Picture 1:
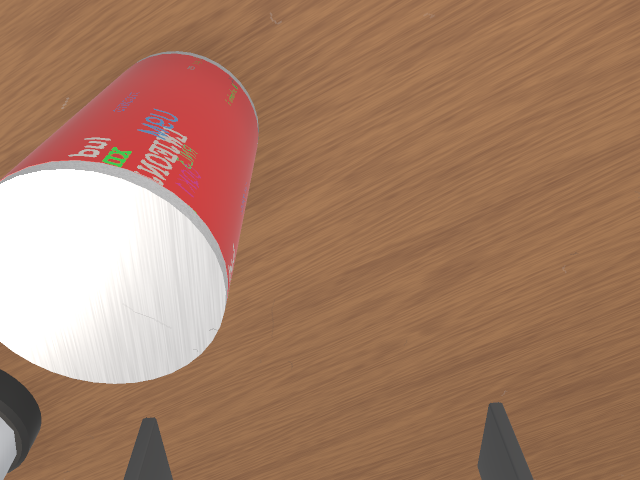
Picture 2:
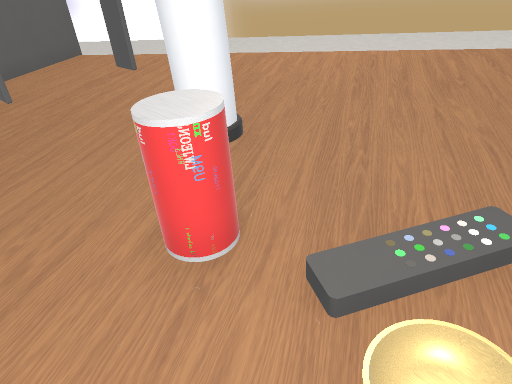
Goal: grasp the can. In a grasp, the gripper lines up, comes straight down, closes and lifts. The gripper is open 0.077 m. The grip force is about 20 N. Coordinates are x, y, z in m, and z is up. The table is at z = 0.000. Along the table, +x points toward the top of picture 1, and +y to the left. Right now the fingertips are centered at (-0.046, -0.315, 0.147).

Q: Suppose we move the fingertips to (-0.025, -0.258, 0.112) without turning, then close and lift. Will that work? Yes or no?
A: Yes

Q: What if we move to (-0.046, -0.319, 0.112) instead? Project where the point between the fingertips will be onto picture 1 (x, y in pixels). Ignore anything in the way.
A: (334, 343)
